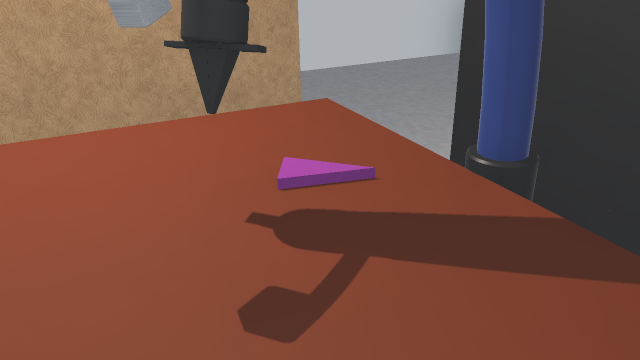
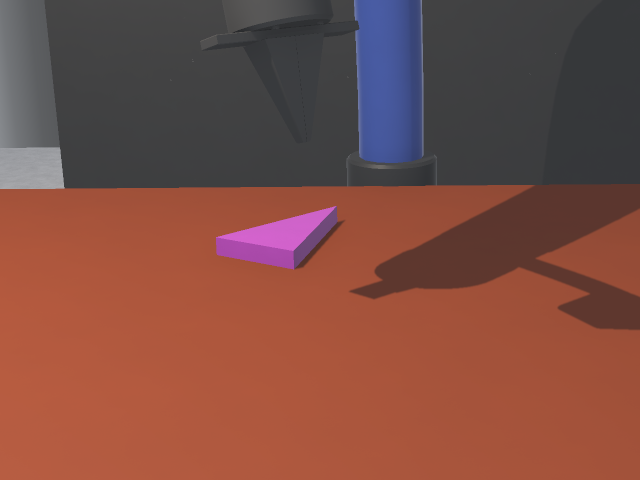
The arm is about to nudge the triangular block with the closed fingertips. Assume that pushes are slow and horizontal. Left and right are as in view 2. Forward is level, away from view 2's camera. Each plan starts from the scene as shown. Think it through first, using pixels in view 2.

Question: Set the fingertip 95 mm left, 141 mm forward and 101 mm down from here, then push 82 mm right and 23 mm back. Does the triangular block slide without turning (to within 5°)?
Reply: Center of mass: [284, 238]
Path: [191, 233] to [293, 240]
Looking along the push, its line passes 7 mm right of the center of mass.
Pushing on the right turns it counterclockwise.
Answer: No

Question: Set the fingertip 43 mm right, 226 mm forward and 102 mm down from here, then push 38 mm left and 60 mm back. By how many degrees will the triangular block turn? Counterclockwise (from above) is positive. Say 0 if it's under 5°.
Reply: Center of mass: [284, 238]
Path: [360, 202] to [316, 223]
The line of the push goes through the center of mass.
That leaves almost no lever to turn it.
Answer: 0

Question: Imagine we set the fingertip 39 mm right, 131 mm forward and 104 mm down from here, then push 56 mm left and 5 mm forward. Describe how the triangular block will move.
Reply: Center of mass: [284, 238]
Path: [360, 237] to [289, 237]
Looking along the push, its line passes 10 mm right of the center of mass.
Pushing on the right turns it counterclockwise.
Answer: It slides, and turns counterclockwise by about 25° (seen from above).

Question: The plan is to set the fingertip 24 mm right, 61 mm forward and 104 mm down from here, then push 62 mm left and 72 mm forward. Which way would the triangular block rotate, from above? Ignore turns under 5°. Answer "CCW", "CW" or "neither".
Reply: Center of mass: [284, 238]
Path: [343, 266] to [262, 238]
Looking along the push, its line passes 9 mm left of the center of mass.
Pushing on the left turns it clockwise.
Answer: CW

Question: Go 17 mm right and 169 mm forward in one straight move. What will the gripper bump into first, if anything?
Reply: Path of the gripper's tip: [303, 142] to [328, 97]
Height above the table: 110 mm to 110 mm
Nothing is in the way.
Answer: Nothing
